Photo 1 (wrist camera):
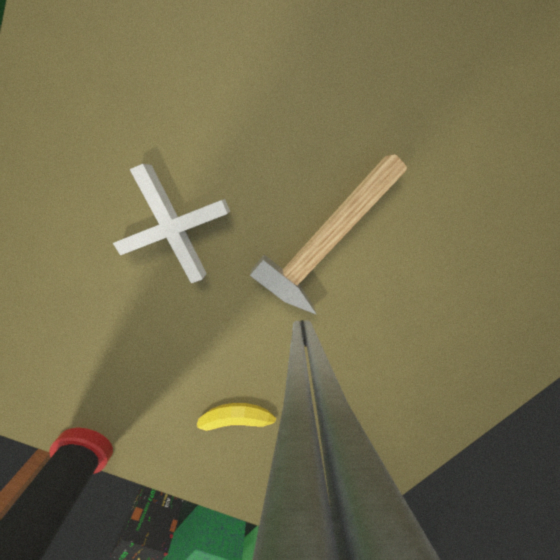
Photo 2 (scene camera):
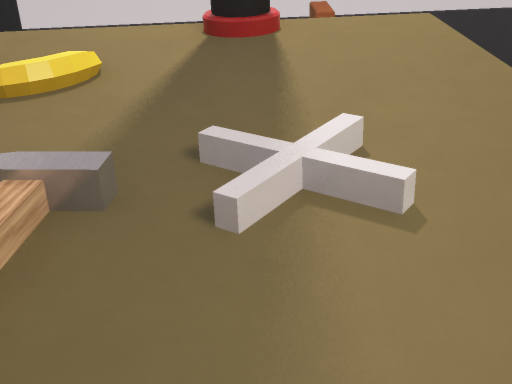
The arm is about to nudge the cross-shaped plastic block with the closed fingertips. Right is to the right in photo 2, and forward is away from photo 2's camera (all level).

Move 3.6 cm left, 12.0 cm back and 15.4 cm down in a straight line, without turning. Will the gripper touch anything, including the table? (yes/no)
no
